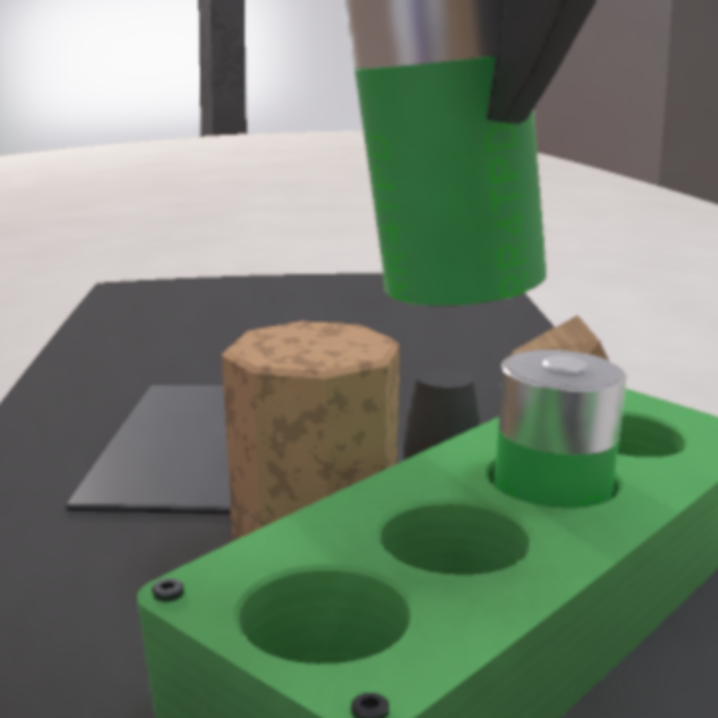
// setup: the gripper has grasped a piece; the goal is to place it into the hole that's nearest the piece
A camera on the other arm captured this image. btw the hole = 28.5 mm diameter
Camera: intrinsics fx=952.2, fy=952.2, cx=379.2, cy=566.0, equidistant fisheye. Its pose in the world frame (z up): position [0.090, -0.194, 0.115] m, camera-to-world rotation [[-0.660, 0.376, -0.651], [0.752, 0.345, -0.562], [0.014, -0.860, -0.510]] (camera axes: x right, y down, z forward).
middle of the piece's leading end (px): [466, 281]
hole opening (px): [455, 534]
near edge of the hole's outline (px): [453, 572]
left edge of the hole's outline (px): [380, 529]
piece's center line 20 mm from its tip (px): [452, 160]
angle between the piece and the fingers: 16.5°
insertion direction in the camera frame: [-0.01, 0.86, 0.51]
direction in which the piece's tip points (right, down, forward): [0.13, 0.83, 0.54]
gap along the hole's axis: 50.8 mm
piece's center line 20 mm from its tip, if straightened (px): [471, 158]
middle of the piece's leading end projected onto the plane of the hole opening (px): [451, 557]
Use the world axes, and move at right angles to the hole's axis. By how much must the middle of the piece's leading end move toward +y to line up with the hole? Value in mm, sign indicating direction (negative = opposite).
-4.8
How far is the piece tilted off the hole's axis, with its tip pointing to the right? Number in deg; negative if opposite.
8.1
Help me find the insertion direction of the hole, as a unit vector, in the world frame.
[0.00, 0.00, -1.00]
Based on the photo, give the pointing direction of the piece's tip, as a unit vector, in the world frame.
[-0.13, 0.08, -0.99]
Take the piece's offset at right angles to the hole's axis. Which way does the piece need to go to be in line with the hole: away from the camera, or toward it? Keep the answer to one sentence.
It needs to go away from the camera.
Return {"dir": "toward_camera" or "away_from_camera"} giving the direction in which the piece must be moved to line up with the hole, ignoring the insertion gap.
{"dir": "away_from_camera"}
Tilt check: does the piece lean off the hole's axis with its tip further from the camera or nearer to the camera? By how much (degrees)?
3.1° further
